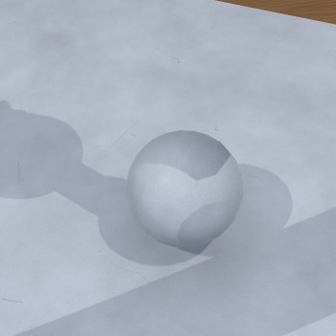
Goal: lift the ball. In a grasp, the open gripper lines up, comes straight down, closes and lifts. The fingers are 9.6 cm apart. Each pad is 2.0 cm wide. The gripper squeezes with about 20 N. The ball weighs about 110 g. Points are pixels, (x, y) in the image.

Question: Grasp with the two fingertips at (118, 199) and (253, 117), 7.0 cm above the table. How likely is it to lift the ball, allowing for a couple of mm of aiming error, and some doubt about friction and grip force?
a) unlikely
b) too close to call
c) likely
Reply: a
